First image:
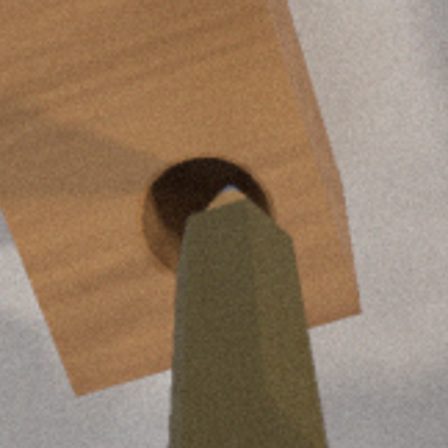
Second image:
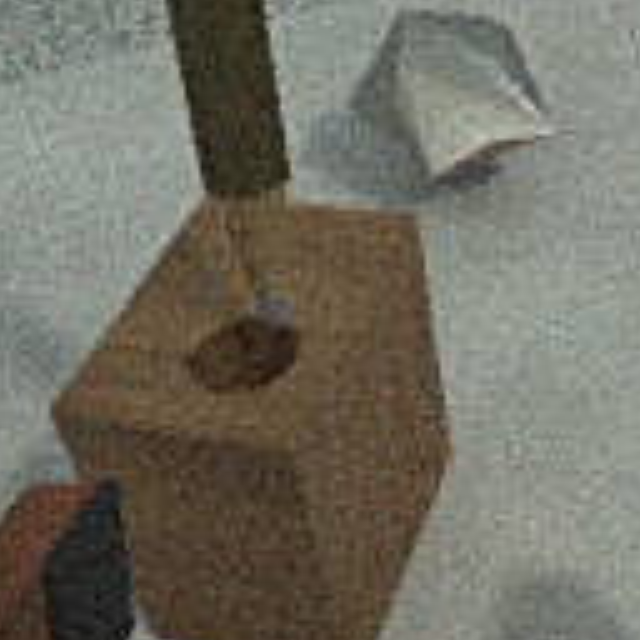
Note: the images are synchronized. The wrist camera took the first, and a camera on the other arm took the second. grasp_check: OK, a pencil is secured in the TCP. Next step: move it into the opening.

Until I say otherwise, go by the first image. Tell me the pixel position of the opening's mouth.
x=205, y=222
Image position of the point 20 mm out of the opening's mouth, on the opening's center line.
x=198, y=290
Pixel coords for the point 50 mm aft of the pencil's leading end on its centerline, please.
x=241, y=376
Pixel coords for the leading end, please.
x=230, y=191
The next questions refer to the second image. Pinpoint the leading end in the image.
x=274, y=325
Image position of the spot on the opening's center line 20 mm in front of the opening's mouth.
x=202, y=212
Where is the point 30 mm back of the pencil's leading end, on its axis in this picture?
x=232, y=100
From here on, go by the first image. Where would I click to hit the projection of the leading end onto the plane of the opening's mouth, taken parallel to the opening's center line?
x=230, y=185
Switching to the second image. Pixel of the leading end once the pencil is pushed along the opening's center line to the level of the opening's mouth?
x=278, y=338
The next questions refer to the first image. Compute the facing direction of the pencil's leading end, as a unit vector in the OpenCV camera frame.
[-0.03, -0.40, 0.91]
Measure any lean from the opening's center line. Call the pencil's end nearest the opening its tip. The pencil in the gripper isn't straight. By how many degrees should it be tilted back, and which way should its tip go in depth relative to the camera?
2°, tip toward the camera
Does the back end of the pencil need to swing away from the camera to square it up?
Yes
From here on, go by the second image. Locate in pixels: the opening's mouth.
x=241, y=351
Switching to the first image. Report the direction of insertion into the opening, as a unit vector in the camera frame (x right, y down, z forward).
[0.00, -0.43, 0.90]
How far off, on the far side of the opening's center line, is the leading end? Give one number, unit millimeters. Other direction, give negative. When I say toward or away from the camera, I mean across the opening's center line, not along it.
-4.0
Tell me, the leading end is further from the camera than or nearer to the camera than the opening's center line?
Nearer
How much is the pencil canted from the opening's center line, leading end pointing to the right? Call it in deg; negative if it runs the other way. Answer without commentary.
-2
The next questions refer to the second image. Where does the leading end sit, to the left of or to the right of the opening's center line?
Right
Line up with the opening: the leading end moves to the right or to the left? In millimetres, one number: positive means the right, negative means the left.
-4.6
